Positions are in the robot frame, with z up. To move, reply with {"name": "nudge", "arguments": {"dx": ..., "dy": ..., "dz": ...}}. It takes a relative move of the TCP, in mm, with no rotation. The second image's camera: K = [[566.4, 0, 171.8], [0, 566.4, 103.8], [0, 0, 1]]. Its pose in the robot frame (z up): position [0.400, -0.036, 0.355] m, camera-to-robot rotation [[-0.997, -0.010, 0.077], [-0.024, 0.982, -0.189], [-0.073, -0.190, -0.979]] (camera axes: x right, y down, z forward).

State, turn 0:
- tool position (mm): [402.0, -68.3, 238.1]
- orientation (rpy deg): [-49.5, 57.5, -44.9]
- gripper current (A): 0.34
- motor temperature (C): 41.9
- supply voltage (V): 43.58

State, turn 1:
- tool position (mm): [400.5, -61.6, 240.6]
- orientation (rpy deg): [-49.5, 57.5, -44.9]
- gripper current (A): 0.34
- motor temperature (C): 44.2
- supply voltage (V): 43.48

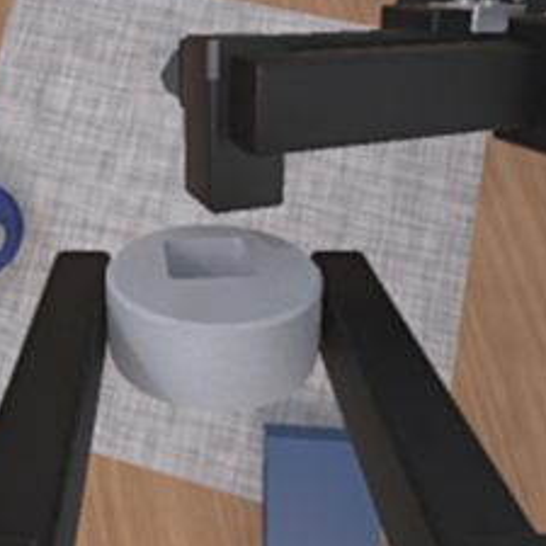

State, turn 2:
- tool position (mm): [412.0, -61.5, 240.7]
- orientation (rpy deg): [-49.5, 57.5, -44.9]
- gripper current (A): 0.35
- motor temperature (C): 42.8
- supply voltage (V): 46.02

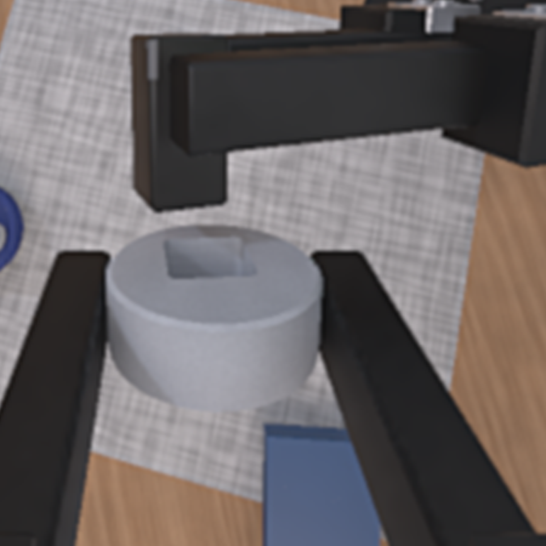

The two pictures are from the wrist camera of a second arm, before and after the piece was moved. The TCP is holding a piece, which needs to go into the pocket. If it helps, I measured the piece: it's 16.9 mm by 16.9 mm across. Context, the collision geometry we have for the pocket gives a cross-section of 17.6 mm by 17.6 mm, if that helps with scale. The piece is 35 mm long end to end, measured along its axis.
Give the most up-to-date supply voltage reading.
46.02 V
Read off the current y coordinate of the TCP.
-61.5
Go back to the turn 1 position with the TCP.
{"name": "nudge", "arguments": {"dx": -11.5, "dy": -0.1, "dz": -0.1}}
